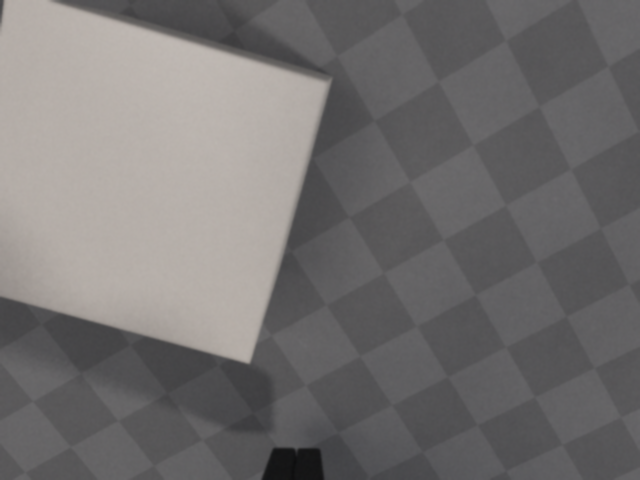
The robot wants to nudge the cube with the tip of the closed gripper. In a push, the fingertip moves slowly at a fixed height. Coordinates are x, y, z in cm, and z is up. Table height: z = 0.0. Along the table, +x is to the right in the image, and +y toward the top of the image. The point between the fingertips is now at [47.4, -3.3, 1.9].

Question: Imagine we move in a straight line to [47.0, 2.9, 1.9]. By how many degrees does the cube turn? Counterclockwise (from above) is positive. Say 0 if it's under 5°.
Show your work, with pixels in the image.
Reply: The push goes from [297, 478] to [277, 210].
In the image, it goes mostly up.
The center of mass is at [178, 166]. Projected to the push's height, it's at [184, 163].
The push's line passes right of the center of mass.
Pushing up, right of the center of mass, turns it counterclockwise.
Answer: 27
